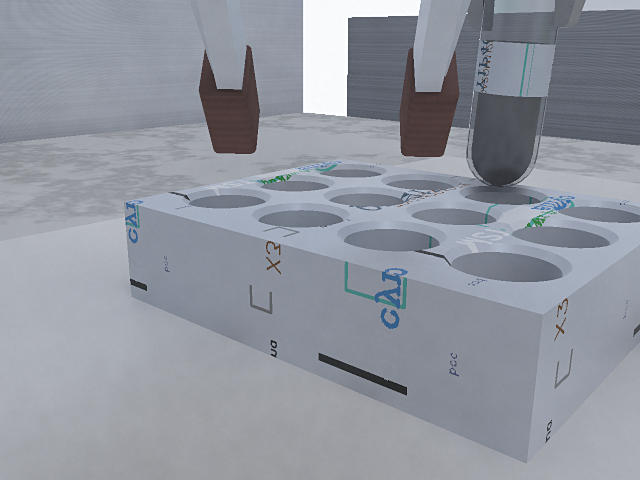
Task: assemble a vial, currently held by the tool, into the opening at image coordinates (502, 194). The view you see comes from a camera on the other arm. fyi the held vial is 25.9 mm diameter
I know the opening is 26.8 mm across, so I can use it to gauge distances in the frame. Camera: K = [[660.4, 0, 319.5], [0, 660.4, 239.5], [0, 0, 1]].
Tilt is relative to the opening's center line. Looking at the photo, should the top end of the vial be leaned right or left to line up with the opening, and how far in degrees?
Left, 3°
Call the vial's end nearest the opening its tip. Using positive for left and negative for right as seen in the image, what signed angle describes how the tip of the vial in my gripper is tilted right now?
3°
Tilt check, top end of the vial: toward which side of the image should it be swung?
Left
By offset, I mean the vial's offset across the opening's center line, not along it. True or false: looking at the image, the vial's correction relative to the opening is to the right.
True
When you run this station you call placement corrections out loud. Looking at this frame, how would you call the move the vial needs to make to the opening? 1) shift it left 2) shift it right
2
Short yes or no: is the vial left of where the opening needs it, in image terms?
Yes
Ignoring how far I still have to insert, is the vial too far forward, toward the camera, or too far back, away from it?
It's too far back.
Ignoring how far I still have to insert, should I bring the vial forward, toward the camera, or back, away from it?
I should bring it forward.
